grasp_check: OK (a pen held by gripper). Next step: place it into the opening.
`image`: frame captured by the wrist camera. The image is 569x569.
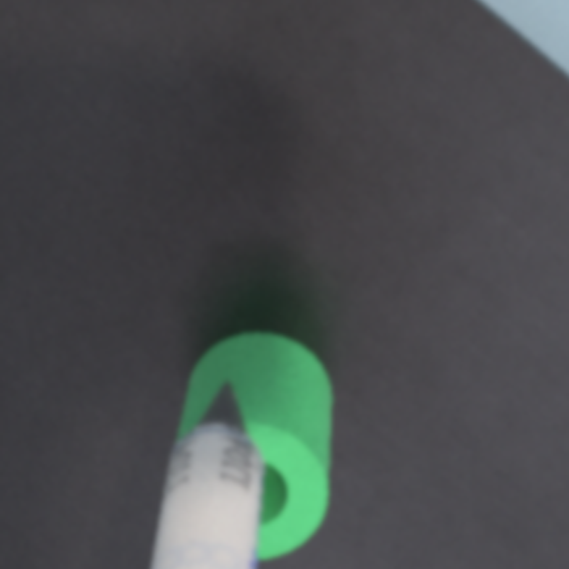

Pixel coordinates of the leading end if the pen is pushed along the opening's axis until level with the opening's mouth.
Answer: [240, 308]
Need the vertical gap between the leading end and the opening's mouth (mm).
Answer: 20.0 mm
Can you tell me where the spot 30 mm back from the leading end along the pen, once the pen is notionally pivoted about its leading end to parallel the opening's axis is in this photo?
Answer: [201, 533]
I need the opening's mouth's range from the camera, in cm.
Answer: 20.1 cm
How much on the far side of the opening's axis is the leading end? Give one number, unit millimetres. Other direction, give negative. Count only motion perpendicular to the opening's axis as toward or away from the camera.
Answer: -25.6
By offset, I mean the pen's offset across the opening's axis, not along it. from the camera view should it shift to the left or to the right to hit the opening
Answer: to the right
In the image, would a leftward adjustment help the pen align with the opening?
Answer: No
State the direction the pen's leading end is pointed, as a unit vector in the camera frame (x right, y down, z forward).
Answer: [-0.03, -0.48, 0.88]
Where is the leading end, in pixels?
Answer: [227, 384]
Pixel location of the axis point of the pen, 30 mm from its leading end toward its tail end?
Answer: [207, 541]
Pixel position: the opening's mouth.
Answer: [247, 492]
